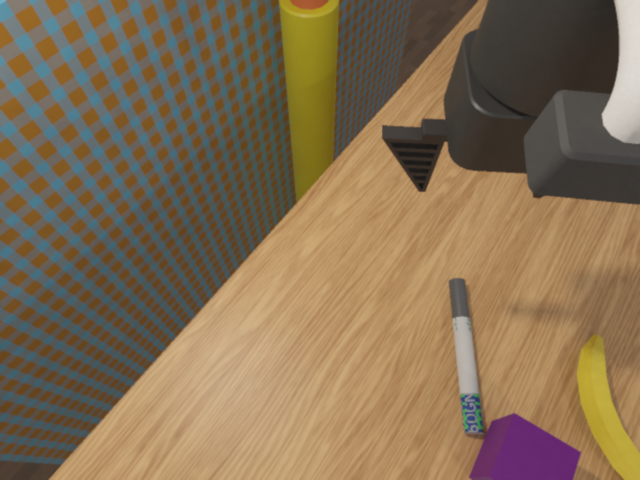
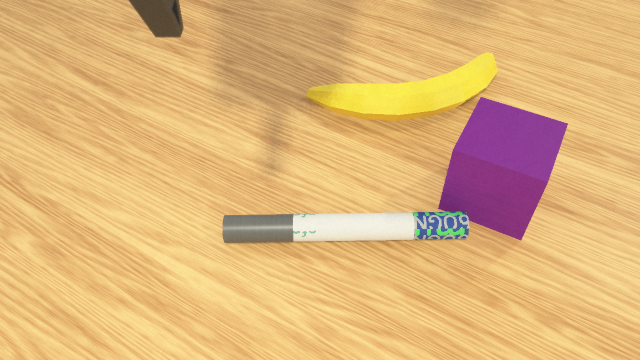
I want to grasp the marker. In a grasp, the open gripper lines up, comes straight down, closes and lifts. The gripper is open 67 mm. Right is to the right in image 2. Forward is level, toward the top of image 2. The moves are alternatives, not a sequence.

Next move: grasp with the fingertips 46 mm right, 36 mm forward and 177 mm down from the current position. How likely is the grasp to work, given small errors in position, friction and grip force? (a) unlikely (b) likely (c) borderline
b

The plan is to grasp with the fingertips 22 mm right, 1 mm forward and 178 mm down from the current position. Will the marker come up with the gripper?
No.

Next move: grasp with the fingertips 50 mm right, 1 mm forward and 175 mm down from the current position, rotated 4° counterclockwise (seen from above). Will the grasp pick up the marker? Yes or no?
No

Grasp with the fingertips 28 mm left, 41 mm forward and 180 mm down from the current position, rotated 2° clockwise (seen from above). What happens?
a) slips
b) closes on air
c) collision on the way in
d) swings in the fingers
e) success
b

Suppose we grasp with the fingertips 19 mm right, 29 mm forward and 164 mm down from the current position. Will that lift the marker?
No.

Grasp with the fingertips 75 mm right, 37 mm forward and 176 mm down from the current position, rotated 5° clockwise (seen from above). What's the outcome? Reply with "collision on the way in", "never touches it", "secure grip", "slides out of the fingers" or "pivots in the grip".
secure grip
